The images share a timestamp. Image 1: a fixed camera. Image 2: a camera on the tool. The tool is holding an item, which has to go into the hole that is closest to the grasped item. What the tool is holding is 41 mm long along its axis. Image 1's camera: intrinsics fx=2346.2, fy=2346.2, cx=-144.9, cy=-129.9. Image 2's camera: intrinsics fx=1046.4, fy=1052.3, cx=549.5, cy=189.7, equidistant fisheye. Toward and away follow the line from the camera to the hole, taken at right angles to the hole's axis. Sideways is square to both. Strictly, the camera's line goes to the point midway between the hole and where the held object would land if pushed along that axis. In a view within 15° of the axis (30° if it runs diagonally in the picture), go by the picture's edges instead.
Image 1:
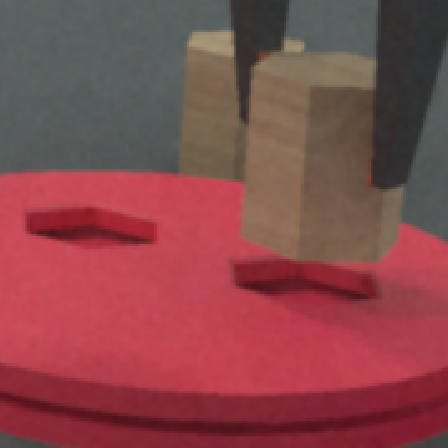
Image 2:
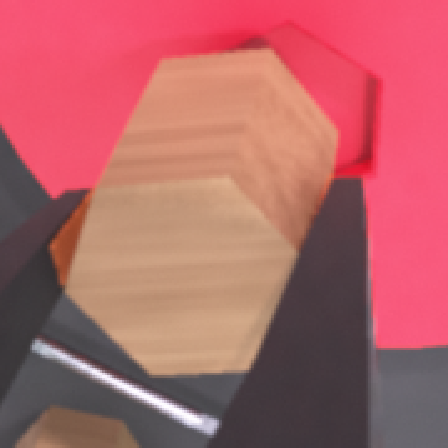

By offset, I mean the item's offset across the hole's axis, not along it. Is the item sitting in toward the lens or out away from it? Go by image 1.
in

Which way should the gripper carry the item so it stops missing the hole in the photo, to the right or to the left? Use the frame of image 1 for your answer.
It should carry it to the left.

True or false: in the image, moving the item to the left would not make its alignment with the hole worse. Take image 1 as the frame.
True

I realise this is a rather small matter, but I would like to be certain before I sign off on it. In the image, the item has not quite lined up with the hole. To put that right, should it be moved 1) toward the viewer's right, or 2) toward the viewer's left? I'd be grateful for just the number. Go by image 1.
2
